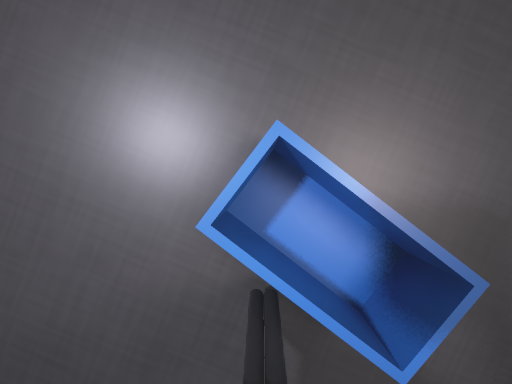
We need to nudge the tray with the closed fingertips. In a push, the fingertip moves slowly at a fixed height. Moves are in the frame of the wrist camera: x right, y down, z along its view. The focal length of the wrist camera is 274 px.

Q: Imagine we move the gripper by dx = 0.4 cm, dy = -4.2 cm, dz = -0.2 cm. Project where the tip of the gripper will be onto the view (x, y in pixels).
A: (271, 223)

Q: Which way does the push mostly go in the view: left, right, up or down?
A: up

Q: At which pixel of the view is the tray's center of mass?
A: (323, 238)

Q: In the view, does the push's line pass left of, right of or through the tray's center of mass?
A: Left of it

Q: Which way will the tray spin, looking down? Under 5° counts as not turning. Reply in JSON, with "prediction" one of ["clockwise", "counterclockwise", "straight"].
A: {"prediction": "clockwise"}
